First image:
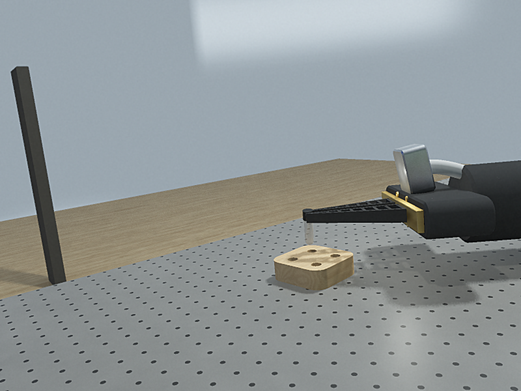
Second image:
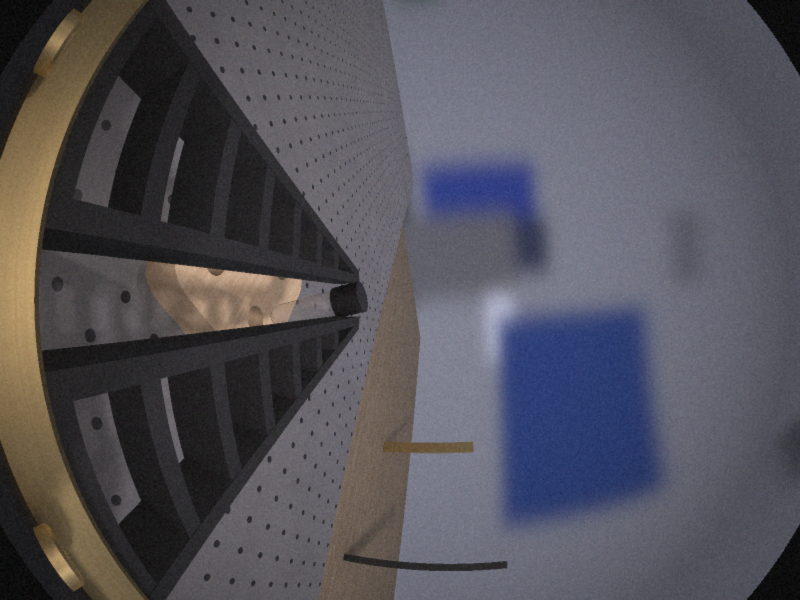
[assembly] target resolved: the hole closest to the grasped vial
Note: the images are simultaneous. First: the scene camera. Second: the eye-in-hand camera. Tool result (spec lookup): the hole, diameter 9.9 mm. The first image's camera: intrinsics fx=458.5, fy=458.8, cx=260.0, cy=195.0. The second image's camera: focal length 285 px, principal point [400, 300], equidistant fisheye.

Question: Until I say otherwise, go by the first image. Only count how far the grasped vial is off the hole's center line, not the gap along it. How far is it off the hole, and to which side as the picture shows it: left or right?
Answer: 2 mm to the left
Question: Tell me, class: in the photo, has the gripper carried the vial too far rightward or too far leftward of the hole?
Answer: It has carried it too far leftward.
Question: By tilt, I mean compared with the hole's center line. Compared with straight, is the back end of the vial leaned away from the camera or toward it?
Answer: Toward the camera
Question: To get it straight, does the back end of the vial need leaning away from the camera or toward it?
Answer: Away from the camera
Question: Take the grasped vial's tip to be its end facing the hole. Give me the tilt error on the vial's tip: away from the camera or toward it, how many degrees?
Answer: Away from the camera, 9°
